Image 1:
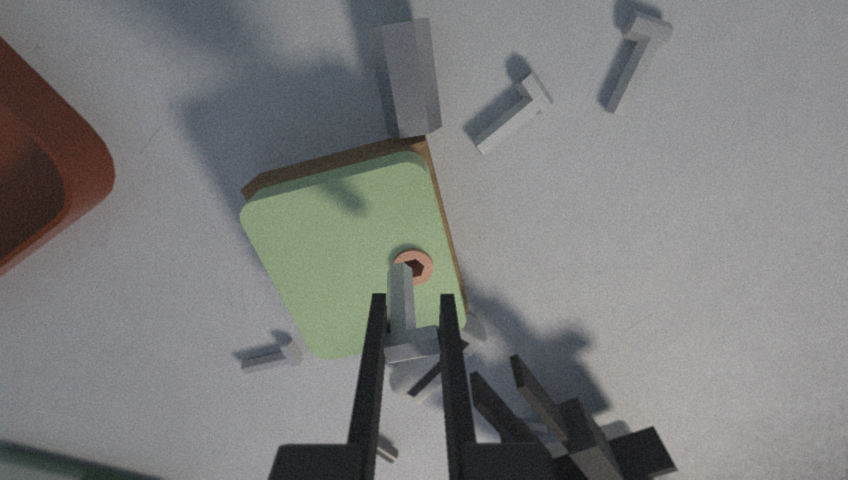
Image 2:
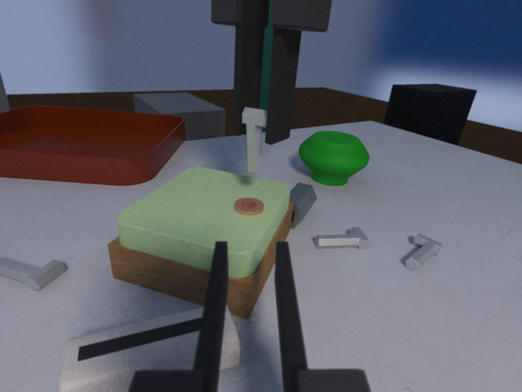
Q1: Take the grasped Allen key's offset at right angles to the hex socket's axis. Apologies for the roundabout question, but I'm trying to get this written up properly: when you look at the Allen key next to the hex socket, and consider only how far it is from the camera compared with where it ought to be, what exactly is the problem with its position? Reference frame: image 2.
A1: It's too far from the camera
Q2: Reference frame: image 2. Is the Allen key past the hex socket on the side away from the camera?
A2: Yes
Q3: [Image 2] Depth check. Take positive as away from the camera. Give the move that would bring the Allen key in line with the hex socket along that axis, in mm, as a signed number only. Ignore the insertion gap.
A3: -11.2
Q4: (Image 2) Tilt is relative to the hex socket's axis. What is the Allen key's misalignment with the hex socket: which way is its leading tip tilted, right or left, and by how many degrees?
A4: Right, 4 degrees
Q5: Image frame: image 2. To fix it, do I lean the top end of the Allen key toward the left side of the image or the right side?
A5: Right side
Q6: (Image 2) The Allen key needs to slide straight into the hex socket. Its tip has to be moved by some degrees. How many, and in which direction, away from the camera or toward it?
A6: 11 degrees, toward the camera.
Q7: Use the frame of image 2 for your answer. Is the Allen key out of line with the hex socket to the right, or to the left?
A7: right
